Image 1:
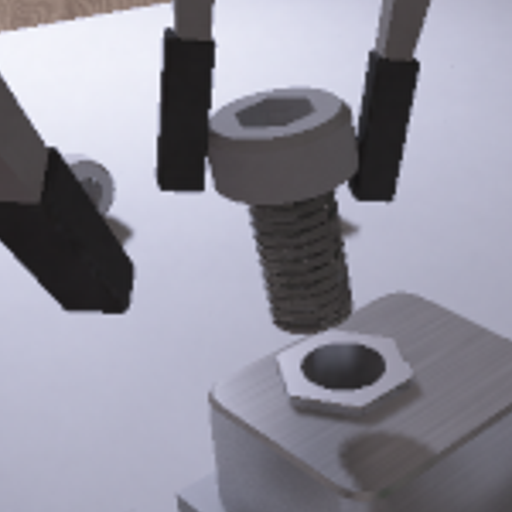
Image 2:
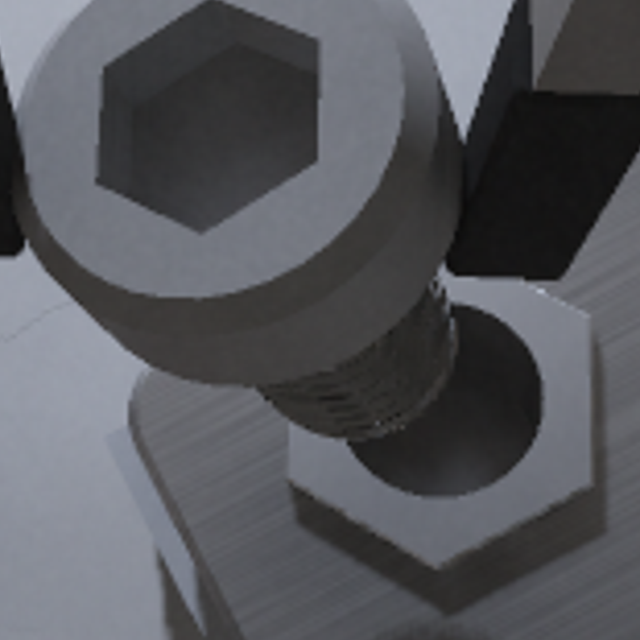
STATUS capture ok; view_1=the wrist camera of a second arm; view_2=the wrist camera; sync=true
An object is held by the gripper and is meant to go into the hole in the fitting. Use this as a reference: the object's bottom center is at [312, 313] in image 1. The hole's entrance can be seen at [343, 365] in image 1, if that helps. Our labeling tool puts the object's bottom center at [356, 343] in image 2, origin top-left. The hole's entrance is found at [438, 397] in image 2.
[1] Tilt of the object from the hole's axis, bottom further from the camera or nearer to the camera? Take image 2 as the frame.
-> Nearer

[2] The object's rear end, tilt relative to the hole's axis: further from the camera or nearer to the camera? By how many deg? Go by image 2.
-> 2° further

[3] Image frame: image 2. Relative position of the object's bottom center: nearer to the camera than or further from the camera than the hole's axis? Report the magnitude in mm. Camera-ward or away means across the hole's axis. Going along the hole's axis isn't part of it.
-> 2.2 mm further

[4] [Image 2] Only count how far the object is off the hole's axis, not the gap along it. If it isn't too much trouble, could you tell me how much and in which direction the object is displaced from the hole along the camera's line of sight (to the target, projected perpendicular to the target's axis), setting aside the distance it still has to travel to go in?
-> 2.2 mm away from the camera

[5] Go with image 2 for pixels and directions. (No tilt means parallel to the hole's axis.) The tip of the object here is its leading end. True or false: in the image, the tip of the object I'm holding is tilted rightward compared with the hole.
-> True

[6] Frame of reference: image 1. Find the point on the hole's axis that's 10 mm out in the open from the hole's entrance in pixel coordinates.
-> [343, 330]

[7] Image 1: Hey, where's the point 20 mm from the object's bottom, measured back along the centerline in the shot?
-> [298, 237]

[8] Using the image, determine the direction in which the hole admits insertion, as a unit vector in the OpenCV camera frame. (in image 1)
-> [-0.01, 0.82, 0.58]

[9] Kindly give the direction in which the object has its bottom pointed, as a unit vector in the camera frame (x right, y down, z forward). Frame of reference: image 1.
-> [0.12, 0.80, 0.59]

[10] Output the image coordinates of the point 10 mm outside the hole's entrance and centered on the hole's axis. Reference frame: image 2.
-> [435, 368]

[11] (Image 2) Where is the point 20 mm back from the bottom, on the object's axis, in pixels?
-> [306, 266]

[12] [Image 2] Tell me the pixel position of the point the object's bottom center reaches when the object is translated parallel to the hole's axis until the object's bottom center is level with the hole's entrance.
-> [368, 390]

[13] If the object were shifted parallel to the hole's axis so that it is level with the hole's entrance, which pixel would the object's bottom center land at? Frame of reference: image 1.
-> [314, 368]
